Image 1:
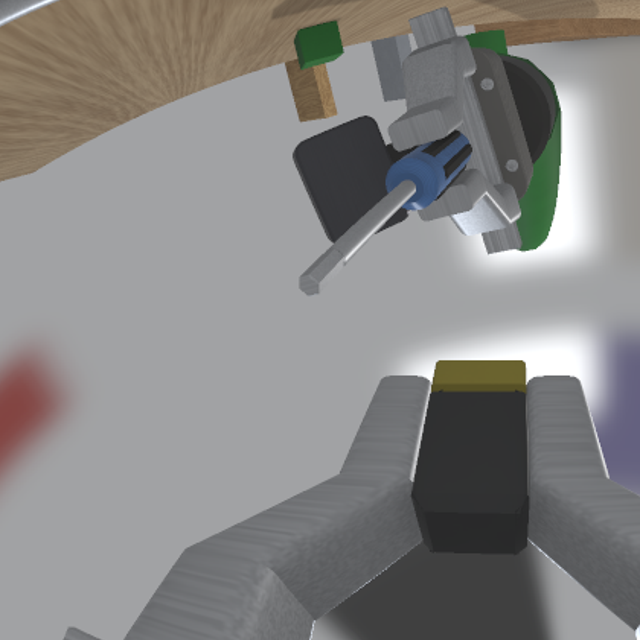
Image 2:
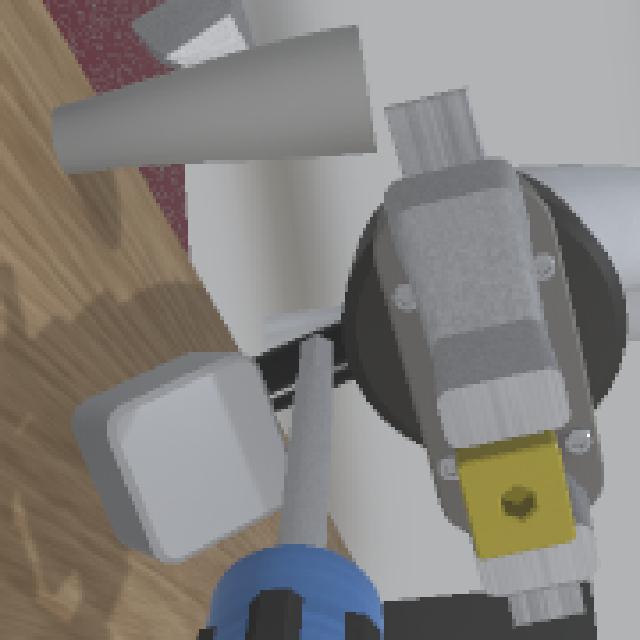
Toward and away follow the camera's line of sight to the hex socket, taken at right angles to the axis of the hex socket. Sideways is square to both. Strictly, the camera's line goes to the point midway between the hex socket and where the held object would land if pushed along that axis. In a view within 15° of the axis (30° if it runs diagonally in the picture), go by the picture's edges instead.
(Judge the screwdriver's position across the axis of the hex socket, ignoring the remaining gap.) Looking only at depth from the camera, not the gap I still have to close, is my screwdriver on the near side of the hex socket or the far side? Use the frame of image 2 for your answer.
It's on the near side.

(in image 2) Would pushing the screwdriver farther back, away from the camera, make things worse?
No

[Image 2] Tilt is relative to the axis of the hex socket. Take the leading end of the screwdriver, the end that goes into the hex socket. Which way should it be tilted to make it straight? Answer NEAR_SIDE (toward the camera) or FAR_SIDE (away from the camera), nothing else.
FAR_SIDE

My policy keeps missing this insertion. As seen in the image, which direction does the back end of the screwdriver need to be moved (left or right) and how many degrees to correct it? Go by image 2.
Left, 2 degrees

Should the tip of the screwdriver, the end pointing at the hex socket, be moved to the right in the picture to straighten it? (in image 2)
Yes

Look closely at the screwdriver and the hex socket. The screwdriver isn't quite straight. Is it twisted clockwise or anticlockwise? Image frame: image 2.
clockwise

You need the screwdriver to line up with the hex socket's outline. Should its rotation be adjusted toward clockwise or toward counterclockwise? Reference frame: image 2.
It should be adjusted toward counterclockwise.

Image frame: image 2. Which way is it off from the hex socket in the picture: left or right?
Left
